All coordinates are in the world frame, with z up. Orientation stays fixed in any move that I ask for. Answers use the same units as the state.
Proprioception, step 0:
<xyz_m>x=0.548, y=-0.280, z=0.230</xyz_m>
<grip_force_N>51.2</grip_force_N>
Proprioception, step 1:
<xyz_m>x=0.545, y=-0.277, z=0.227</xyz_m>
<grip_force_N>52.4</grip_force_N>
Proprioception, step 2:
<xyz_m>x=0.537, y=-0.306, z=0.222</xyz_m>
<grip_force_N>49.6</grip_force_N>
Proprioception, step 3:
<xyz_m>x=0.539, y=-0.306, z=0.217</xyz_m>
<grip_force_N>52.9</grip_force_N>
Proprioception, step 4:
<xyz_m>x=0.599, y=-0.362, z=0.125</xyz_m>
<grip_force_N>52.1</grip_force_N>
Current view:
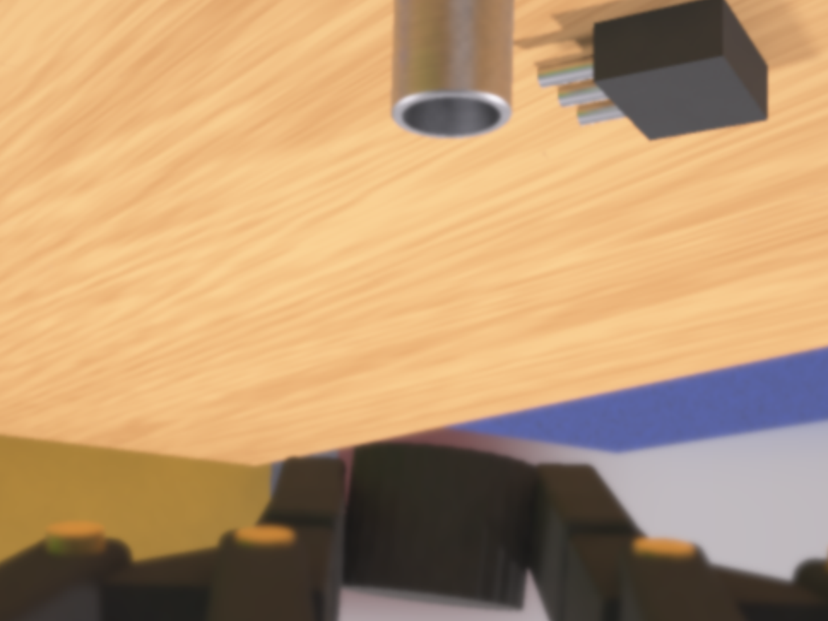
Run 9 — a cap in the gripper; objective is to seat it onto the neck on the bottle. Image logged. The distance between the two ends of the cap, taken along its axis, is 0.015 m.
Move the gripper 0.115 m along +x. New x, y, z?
x=0.714, y=-0.362, z=0.125
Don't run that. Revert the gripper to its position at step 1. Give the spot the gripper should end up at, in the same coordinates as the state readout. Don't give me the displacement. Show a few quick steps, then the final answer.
Now at x=0.599, y=-0.362, z=0.125
Move by x=-0.054, y=0.085, z=0.102
x: 0.599 - 0.054 = 0.545
y: -0.362 + 0.085 = -0.277
z: 0.125 + 0.102 = 0.227
=> x=0.545, y=-0.277, z=0.227
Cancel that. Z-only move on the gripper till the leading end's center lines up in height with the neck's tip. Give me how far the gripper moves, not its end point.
x=0.000, y=0.000, z=-0.041
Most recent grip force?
52.1 N
